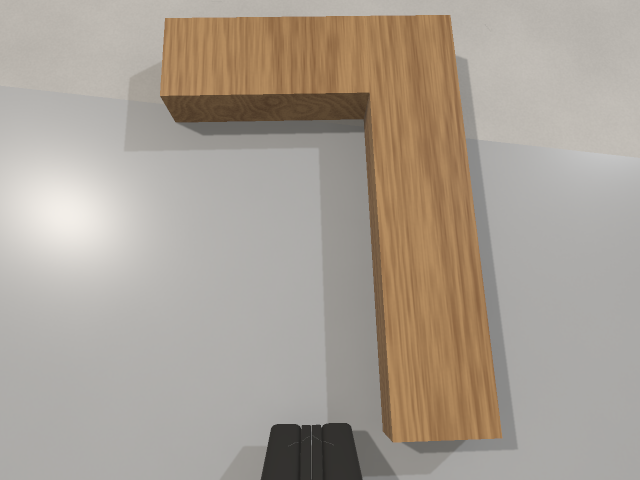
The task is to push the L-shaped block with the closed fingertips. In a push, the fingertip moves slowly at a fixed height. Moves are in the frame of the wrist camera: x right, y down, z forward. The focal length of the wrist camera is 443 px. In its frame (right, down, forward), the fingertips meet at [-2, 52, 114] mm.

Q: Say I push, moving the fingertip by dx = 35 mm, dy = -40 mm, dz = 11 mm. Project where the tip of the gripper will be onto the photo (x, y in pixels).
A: [435, 286]

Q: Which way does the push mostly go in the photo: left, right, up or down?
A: up

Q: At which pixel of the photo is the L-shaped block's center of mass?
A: [365, 161]

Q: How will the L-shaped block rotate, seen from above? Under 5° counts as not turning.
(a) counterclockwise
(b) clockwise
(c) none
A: a
